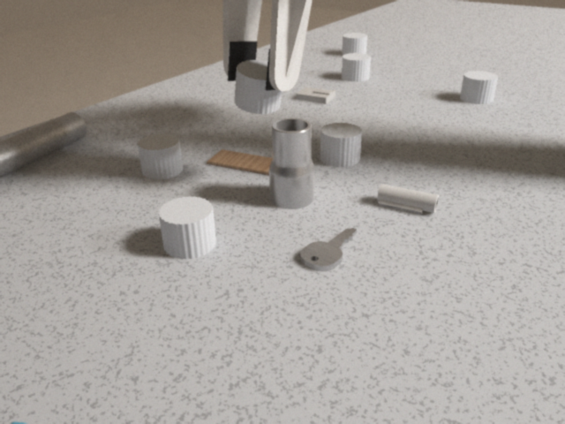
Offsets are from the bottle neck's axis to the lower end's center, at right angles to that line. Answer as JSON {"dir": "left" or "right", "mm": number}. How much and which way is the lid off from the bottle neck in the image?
{"dir": "left", "mm": 19.6}
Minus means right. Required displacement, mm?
-19.6 mm
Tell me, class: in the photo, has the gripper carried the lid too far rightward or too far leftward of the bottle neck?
It has carried it too far leftward.
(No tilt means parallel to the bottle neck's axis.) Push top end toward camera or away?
away
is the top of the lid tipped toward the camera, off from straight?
yes
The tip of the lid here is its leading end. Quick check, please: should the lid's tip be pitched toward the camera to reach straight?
Yes
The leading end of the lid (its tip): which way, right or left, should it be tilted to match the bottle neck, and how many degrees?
Right, 8°
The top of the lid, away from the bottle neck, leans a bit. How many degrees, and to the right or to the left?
8° to the right
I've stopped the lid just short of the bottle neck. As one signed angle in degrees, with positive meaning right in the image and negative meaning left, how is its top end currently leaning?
8°
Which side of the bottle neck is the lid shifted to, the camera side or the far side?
The far side, 25.4 mm.
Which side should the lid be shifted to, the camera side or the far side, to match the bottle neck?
The camera side, 25.4 mm.
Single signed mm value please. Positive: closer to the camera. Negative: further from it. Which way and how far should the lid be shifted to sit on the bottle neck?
25.4
